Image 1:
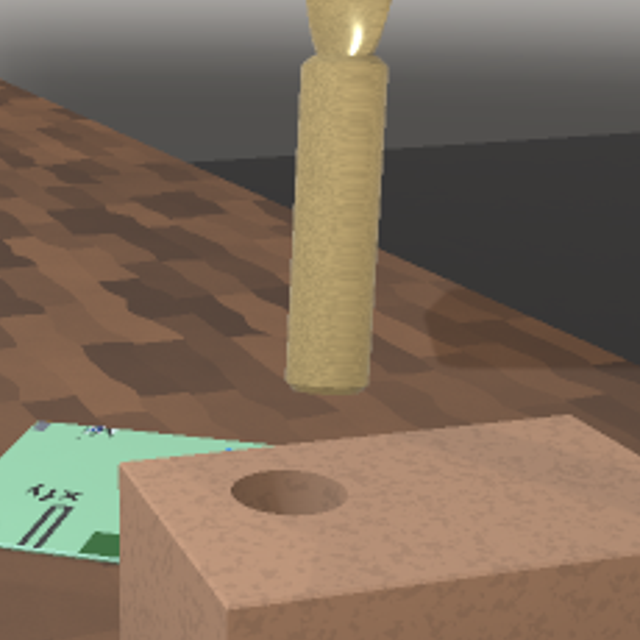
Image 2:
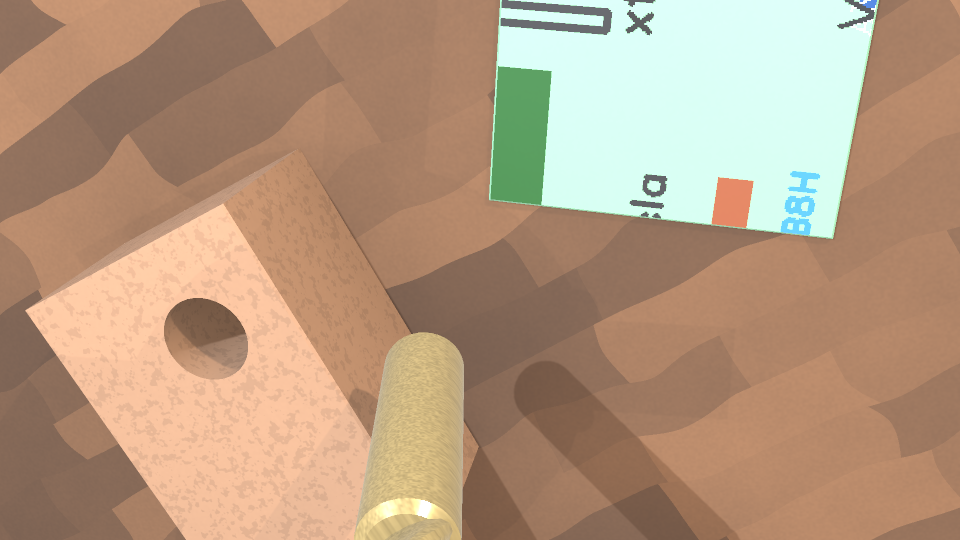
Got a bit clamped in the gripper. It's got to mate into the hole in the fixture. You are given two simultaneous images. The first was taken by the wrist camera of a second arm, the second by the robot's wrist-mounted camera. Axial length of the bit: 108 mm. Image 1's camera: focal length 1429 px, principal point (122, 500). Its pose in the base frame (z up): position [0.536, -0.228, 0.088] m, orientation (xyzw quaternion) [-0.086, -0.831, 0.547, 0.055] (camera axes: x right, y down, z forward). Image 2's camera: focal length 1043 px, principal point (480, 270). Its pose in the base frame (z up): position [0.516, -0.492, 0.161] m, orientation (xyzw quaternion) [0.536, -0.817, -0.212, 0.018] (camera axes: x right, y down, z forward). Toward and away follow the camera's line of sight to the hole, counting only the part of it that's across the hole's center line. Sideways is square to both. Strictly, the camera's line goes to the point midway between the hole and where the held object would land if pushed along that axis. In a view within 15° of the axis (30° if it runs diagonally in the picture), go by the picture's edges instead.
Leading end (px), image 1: (326, 390)
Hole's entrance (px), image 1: (289, 491)
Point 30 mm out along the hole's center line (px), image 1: (300, 263)
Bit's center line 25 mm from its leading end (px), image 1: (335, 223)
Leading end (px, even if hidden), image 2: (424, 365)
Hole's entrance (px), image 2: (205, 339)
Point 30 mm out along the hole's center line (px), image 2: (112, 430)
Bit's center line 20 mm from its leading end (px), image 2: (418, 427)
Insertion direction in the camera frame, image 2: [0.20, -0.37, 0.91]
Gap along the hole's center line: 1 mm
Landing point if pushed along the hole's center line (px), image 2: (426, 361)
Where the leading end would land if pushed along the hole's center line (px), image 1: (326, 398)

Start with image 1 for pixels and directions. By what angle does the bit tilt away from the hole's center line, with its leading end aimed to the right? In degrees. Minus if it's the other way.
0

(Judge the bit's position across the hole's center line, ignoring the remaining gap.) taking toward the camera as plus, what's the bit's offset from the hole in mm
-38 mm

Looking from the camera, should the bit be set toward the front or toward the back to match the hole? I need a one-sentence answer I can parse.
It should be set toward the front.

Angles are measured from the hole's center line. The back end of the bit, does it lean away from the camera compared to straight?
Yes

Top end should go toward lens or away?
toward
